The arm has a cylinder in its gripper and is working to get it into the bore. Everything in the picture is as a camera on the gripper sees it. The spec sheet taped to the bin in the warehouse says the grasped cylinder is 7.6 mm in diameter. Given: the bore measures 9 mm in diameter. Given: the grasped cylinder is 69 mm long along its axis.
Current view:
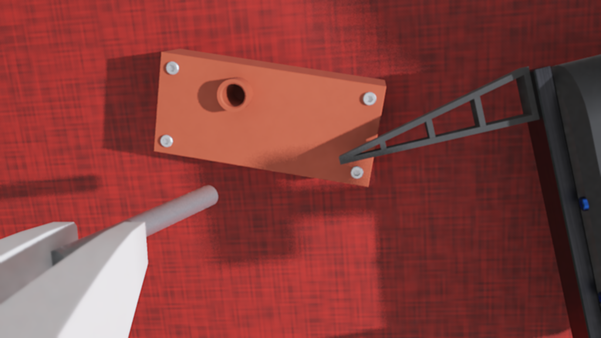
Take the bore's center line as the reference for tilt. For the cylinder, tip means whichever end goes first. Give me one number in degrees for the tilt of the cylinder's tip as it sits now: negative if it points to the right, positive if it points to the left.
-21°
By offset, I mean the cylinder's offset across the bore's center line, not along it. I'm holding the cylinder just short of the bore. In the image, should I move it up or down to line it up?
up
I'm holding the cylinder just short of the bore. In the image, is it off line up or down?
down
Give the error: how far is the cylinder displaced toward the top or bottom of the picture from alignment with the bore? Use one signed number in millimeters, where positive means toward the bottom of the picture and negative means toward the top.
+34.6 mm
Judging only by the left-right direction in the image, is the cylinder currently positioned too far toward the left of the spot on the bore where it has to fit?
Yes
